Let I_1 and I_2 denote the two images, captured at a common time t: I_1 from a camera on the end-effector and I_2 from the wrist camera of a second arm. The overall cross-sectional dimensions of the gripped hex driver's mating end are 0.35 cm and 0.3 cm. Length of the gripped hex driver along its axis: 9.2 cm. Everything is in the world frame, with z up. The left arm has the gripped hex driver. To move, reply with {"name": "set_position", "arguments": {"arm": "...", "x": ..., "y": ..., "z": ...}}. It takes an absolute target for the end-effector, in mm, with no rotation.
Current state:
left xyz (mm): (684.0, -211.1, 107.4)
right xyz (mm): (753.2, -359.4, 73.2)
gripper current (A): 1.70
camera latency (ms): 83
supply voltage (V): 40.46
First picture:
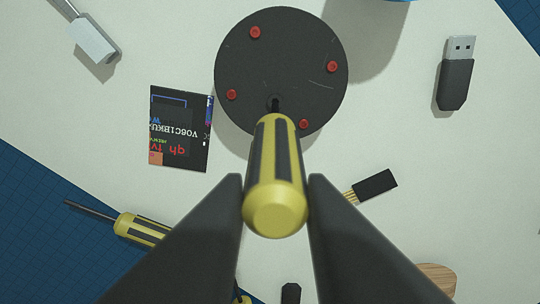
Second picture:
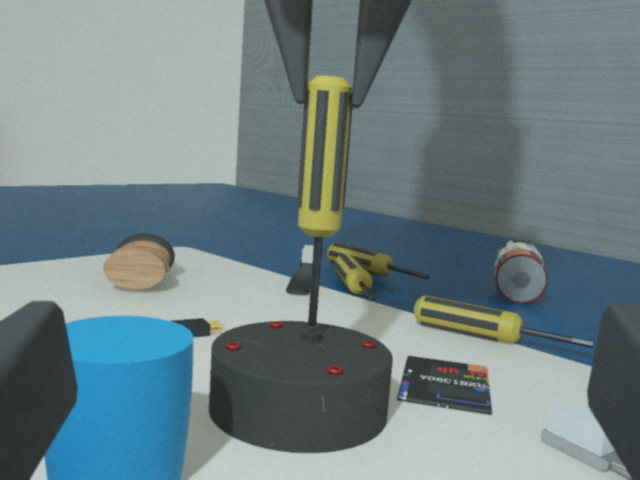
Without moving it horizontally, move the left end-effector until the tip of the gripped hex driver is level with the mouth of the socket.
{"name": "set_position", "arguments": {"arm": "left", "x": 684.0, "y": -211.1, "z": 104.8}}
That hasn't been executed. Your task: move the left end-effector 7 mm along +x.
{"name": "set_position", "arguments": {"arm": "left", "x": 691.0, "y": -211.1, "z": 107.4}}
